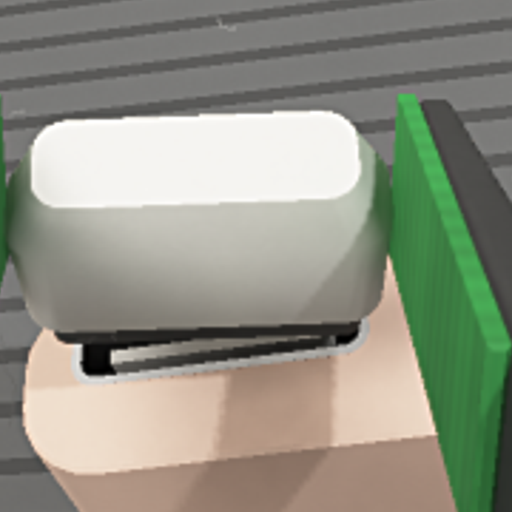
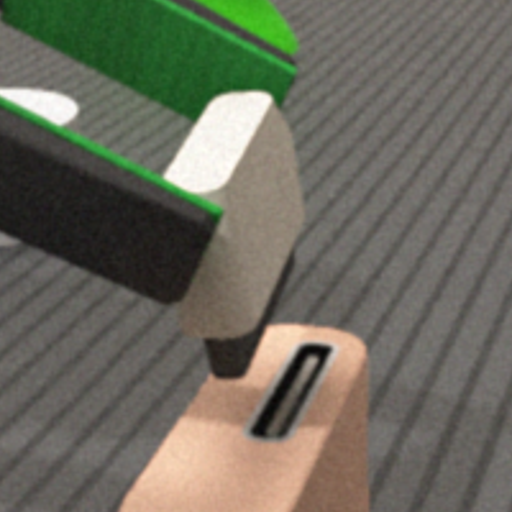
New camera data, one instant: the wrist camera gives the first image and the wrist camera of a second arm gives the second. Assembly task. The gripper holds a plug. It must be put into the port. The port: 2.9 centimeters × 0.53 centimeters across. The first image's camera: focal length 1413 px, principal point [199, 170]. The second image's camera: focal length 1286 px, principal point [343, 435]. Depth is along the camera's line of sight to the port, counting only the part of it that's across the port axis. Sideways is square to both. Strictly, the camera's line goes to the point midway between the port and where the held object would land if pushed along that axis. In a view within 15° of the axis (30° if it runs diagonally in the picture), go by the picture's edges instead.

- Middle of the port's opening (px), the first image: [217, 339]
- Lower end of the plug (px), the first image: [206, 317]
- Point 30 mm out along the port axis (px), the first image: [139, 162]
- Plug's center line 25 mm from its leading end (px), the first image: [195, 169]
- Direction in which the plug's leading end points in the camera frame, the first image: [0.04, 0.55, 0.83]
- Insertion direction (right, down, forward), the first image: [0.23, 0.59, 0.77]
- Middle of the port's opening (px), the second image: [293, 388]
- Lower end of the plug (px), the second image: [256, 316]
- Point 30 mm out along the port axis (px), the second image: [285, 182]
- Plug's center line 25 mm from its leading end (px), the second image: [220, 150]
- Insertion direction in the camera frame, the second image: [0.02, 0.87, 0.50]
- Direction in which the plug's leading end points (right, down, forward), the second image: [0.13, 0.76, 0.63]
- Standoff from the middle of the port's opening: 11 mm
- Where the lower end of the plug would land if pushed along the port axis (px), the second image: [260, 390]
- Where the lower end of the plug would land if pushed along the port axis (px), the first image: [232, 375]
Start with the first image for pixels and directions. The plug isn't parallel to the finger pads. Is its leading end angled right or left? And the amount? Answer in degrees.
Right, 2.3°
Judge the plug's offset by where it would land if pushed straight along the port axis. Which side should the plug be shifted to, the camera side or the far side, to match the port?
The far side, 5 mm.
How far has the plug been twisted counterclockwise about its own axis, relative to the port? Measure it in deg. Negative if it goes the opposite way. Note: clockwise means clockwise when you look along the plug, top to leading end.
-0.1
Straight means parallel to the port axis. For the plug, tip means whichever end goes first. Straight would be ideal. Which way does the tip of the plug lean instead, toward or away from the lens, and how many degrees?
Away from the lens, 7.8°
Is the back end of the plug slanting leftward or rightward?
It slants rightward.
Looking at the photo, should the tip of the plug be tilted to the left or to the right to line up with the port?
To the right.
